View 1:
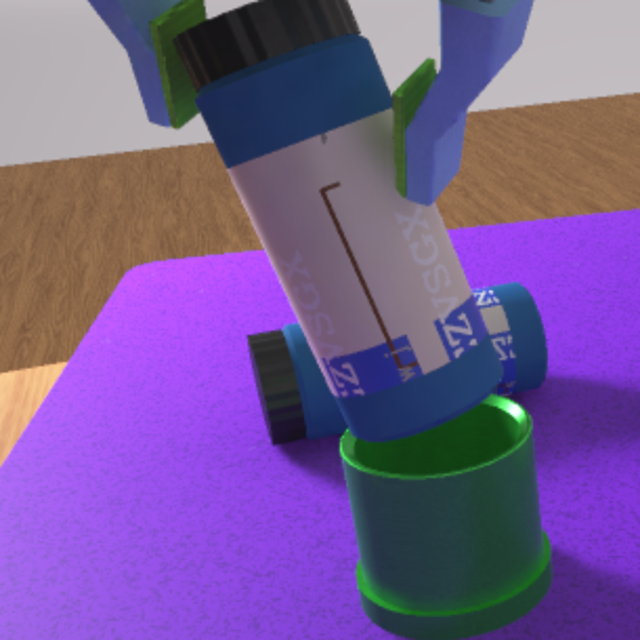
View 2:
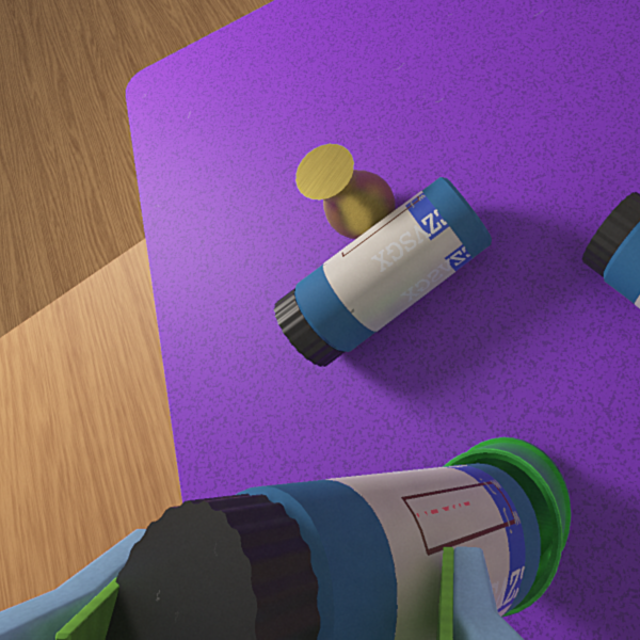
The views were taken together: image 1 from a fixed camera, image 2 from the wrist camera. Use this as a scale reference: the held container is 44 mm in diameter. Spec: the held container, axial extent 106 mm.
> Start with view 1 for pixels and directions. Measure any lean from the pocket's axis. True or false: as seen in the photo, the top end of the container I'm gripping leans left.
True
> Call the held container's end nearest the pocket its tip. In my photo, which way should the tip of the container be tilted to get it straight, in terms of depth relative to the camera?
Away from the camera
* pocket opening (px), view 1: [437, 430]
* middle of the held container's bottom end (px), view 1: [431, 406]
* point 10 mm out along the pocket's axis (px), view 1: [432, 397]
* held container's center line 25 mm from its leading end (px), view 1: [394, 322]
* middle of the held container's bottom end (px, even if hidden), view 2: [482, 534]
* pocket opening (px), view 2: [488, 528]
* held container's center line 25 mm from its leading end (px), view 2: [443, 548]
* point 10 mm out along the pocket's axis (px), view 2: [482, 534]
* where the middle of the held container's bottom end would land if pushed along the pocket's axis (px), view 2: [486, 529]
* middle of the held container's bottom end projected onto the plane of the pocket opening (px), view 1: [434, 430]
